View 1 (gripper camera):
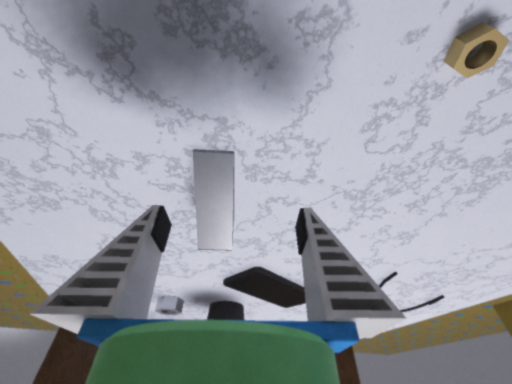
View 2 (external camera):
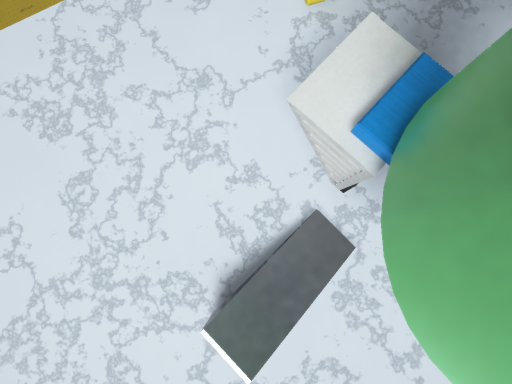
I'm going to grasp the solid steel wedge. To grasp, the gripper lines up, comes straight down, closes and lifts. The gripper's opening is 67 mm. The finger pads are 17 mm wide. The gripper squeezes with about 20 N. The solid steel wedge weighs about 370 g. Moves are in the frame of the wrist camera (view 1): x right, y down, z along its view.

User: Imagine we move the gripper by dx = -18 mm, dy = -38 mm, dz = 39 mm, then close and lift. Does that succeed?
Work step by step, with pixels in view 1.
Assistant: Open fingertips: (162, 153) and (260, 155)
Their height above the table: 9 mm
Way in: clear.
Between the pads: nothing. They close 4 mm short of it.
Answer: No.
